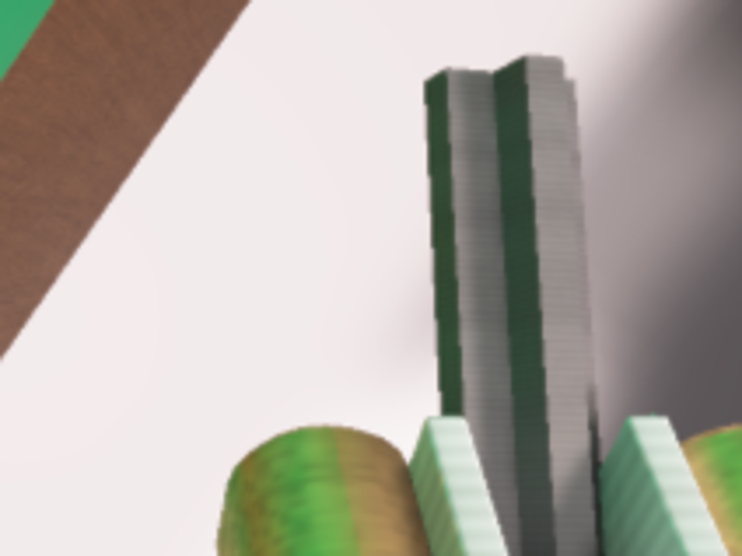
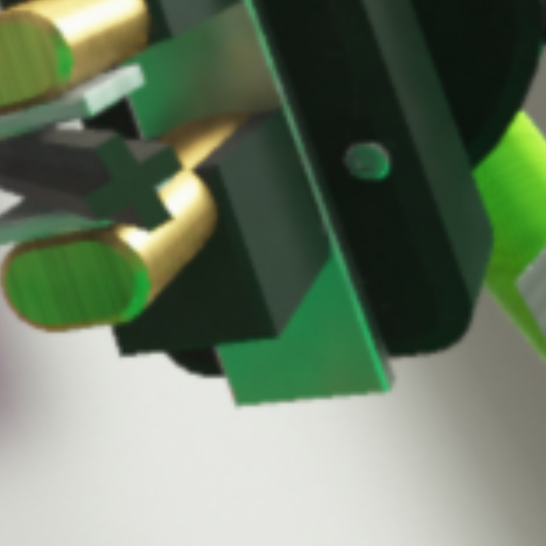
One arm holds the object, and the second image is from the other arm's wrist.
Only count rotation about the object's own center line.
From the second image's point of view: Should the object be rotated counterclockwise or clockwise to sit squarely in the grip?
Clockwise
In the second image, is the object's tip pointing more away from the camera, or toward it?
Toward
